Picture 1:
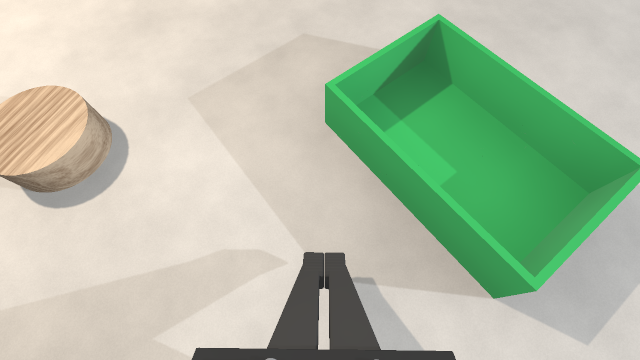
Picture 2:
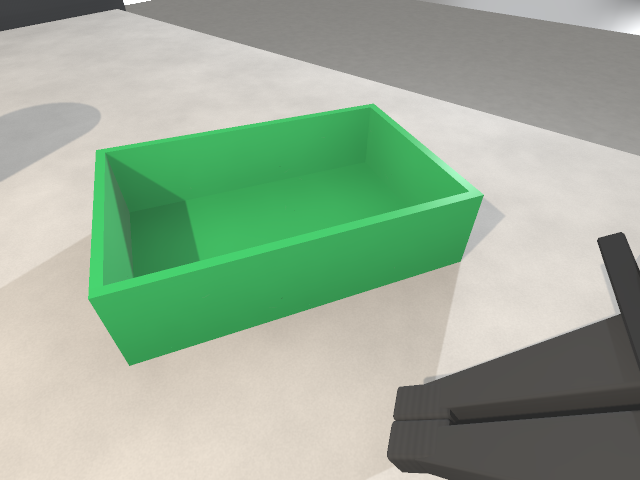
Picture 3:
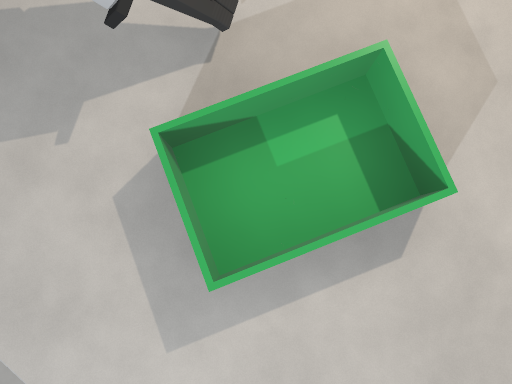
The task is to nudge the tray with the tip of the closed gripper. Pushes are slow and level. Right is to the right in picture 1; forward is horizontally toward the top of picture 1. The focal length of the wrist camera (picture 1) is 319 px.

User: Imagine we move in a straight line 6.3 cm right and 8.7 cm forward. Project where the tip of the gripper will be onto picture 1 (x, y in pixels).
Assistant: (423, 118)

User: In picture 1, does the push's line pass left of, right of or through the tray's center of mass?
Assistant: Left of it

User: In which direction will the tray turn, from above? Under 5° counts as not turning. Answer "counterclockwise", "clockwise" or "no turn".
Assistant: clockwise

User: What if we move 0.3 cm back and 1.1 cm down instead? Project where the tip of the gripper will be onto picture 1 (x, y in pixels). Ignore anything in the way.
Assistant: (324, 268)

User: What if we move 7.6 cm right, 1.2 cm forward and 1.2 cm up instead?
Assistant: (476, 228)

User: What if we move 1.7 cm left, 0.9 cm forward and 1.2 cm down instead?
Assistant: (294, 246)

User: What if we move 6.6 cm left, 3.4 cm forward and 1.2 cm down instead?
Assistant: (213, 205)

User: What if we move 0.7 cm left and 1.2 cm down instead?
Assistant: (310, 263)
